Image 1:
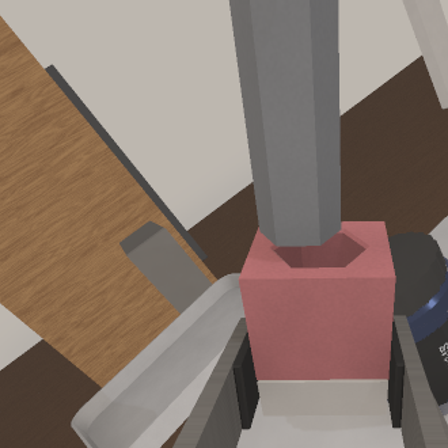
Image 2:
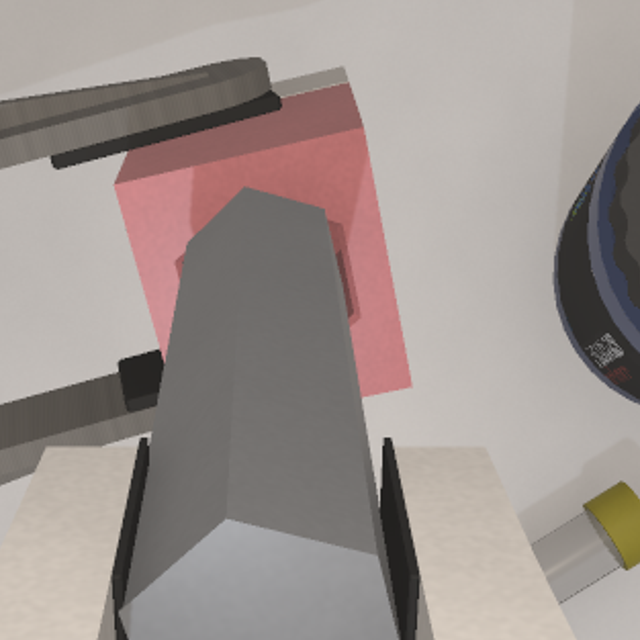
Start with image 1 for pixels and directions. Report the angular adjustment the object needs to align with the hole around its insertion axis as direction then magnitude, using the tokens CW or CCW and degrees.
CW 2
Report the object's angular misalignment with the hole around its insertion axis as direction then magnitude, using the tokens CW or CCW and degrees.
CCW 2
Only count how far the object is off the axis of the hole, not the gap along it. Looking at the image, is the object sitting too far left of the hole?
Yes
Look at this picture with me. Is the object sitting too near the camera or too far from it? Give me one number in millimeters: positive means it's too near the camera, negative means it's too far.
-1 mm
